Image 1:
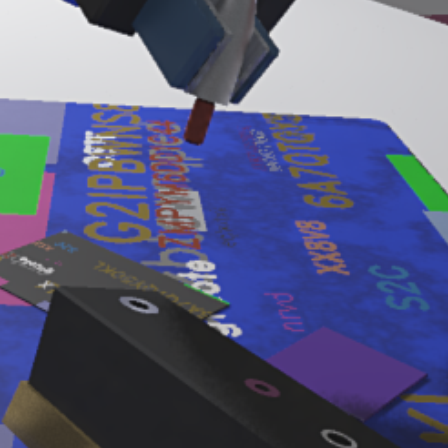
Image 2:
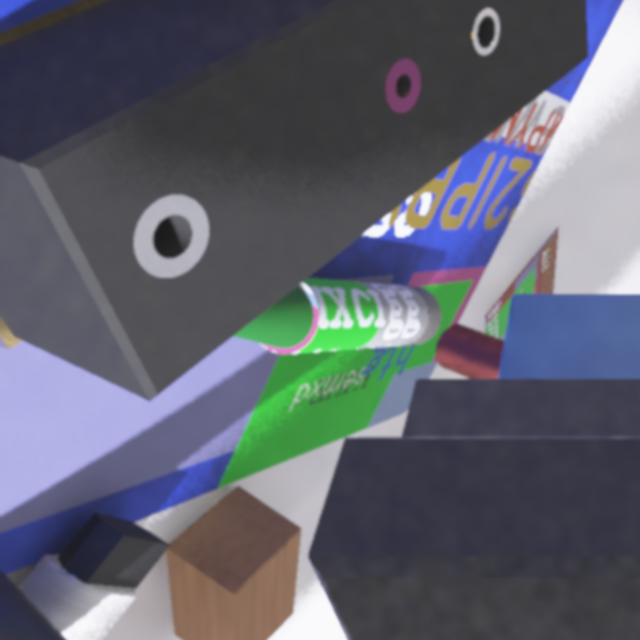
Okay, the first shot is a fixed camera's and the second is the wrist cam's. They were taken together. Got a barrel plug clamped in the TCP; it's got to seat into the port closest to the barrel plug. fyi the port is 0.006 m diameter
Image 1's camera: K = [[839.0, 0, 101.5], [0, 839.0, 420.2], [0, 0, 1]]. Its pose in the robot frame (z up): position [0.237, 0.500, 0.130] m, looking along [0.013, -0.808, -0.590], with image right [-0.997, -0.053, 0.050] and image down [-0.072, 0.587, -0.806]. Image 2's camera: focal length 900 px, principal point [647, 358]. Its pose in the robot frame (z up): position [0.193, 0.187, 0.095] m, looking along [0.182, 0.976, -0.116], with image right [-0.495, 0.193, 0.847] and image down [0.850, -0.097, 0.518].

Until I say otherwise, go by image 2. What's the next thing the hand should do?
It's lined up and straight, so slide it straight in.
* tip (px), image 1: [191, 143]
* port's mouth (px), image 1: [139, 305]
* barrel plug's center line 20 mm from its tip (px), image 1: [218, 61]
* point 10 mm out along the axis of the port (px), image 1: [150, 271]
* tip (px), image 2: [445, 343]
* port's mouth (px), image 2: [172, 236]
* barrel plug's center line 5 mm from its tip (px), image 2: [481, 357]
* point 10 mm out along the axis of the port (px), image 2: [227, 258]
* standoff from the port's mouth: 44.7 mm
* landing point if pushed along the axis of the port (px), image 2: [171, 237]
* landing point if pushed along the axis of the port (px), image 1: [138, 304]
